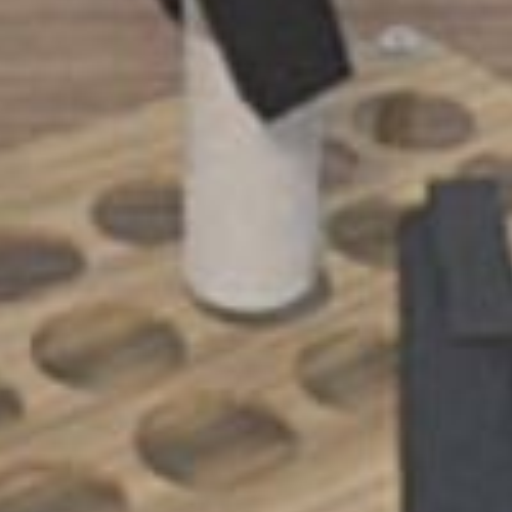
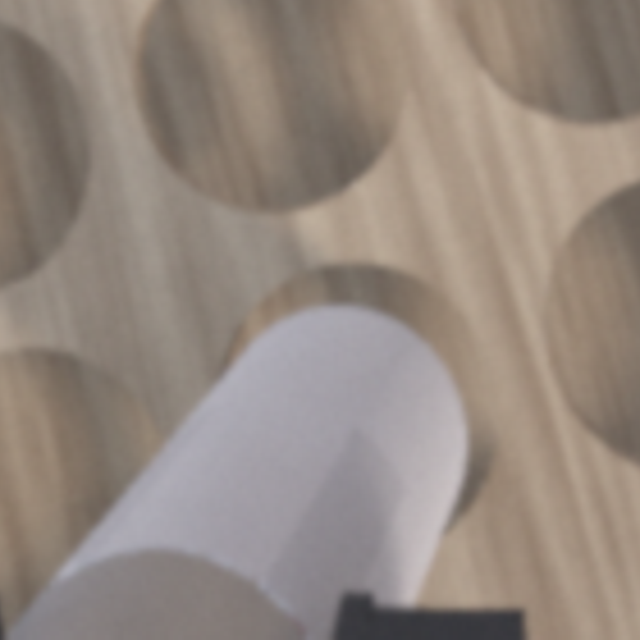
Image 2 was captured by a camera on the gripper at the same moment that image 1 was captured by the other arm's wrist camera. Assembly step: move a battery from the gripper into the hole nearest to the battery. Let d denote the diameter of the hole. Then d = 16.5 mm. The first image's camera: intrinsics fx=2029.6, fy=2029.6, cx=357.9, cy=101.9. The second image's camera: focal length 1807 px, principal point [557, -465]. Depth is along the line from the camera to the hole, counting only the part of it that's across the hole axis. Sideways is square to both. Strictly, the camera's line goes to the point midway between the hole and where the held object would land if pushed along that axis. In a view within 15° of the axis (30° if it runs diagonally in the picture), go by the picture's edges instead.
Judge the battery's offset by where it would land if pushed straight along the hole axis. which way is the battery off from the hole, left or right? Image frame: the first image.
left

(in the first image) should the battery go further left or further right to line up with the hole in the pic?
further right
